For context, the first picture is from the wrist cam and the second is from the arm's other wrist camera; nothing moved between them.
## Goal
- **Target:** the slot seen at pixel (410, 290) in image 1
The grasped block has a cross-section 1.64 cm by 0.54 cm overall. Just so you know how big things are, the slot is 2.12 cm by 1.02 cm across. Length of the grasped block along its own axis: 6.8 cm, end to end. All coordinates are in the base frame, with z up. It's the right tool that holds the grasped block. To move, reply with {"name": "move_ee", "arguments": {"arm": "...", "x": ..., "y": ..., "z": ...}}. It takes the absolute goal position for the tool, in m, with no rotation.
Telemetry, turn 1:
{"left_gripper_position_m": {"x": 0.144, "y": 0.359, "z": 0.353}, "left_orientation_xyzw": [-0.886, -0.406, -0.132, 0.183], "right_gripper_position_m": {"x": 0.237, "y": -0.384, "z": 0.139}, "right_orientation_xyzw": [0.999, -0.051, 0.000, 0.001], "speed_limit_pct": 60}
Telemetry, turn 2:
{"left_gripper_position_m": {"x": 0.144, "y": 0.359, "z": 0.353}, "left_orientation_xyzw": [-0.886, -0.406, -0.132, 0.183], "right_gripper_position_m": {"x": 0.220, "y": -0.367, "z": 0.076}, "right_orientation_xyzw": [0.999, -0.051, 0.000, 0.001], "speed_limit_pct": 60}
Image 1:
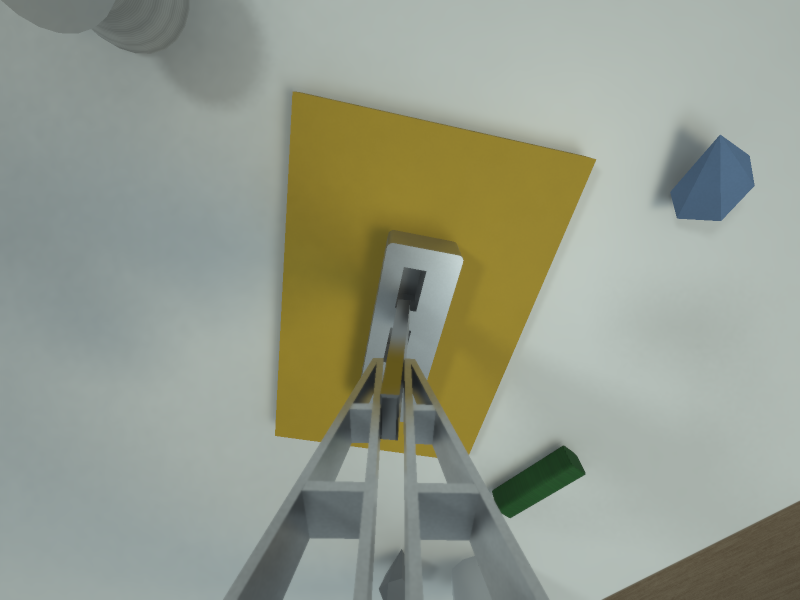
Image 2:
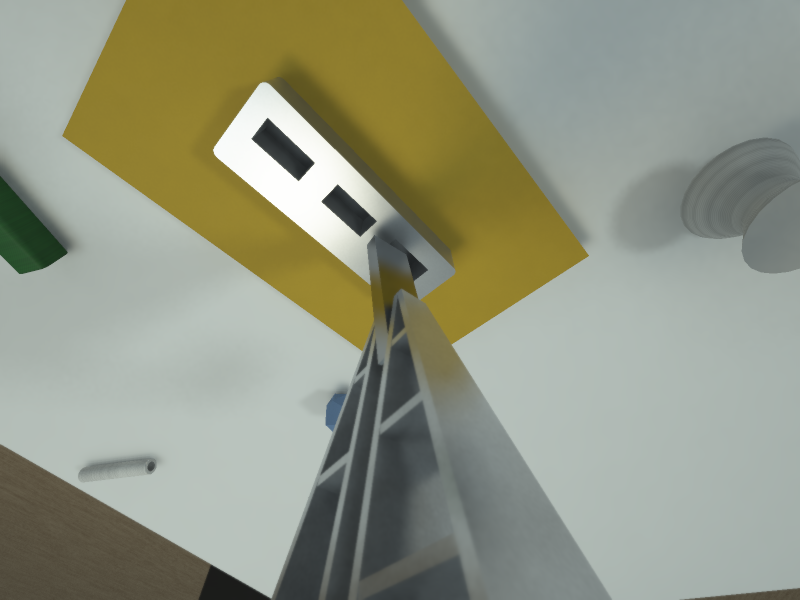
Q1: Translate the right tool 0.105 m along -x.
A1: {"name": "move_ee", "arguments": {"arm": "right", "x": 0.115, "y": -0.367, "z": 0.076}}
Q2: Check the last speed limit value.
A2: 60%
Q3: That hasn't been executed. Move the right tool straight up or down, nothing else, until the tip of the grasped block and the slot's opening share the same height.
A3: {"name": "move_ee", "arguments": {"arm": "right", "x": 0.220, "y": -0.367, "z": 0.072}}
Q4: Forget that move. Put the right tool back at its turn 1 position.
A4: {"name": "move_ee", "arguments": {"arm": "right", "x": 0.237, "y": -0.384, "z": 0.139}}
